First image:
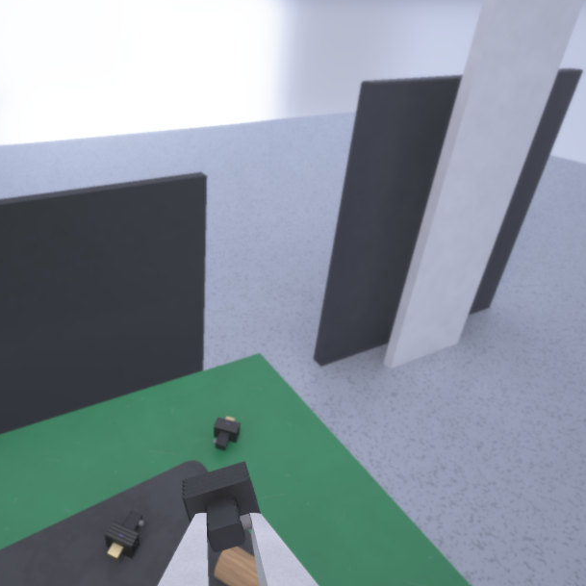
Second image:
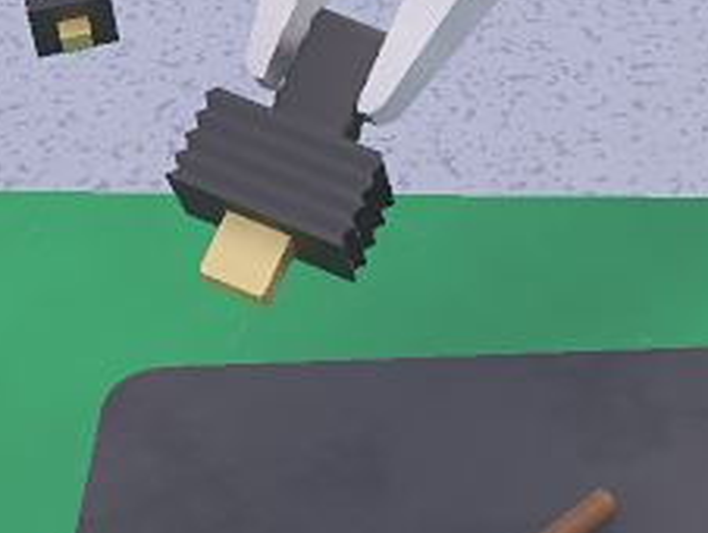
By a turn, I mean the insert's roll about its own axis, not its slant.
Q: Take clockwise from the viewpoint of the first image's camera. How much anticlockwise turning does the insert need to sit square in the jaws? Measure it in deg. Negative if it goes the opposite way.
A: -16.2

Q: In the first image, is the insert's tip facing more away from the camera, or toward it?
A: away

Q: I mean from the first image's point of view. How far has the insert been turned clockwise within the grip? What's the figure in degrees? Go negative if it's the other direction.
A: -16.2
